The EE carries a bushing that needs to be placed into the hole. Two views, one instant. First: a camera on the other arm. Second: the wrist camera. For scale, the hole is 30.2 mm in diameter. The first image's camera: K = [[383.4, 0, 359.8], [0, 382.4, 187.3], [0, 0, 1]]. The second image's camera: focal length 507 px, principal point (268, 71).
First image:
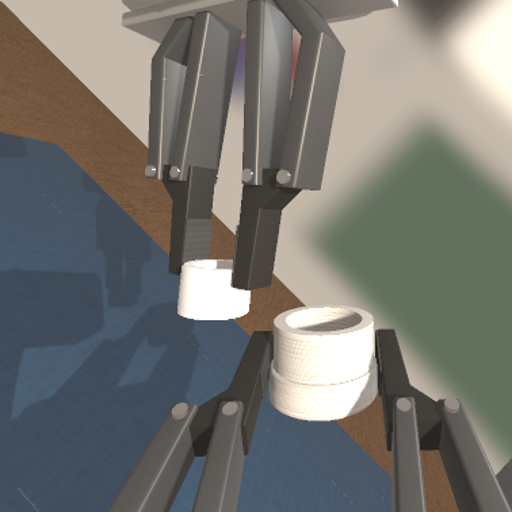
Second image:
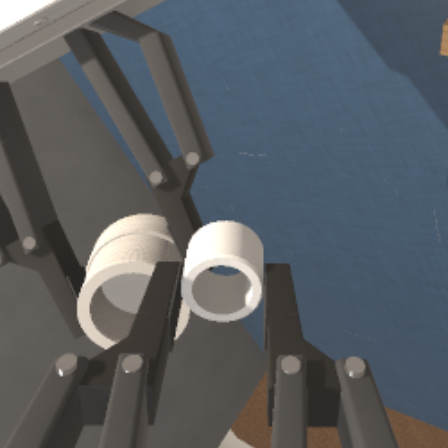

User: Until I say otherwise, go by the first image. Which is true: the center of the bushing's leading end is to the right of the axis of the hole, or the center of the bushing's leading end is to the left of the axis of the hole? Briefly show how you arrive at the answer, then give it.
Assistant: Leading end at (214, 310), hole at (324, 318)
Gap along the axis ≈ 5.7 mm
Pushed straight in, it lands at (213, 325)
Its miss has a component of 110.4 px to the left
Scale that way ≈ 2.68 px/mm
Offset = 110.4 / 2.68 = 41.2 mm
Answer: left

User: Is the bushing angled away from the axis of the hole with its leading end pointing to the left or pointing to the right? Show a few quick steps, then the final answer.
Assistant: Leading end at (214, 310)
10 mm back along its center line: (216, 283)
If it were straight, that would be at (214, 283)
The difference has a component of 2.3 px to the right
At about 2.84 px/mm, that's 2.3 / 2.84 = 0.8 mm
Its tail end leans asin(0.8 / 10) = 5° that way, so its leading end points to the left
Answer: left

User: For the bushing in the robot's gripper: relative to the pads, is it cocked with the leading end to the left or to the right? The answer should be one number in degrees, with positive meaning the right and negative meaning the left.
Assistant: 0
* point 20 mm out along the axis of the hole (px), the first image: (324, 267)
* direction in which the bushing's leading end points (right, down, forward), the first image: [-0.08, 1.00, -0.05]
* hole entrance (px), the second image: (133, 309)
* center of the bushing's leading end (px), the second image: (225, 253)
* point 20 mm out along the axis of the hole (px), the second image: (122, 355)
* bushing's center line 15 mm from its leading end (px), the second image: (222, 285)
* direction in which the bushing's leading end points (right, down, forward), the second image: [-0.02, -0.32, 0.95]
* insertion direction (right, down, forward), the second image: [-0.08, -0.27, 0.96]
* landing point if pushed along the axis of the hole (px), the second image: (225, 242)
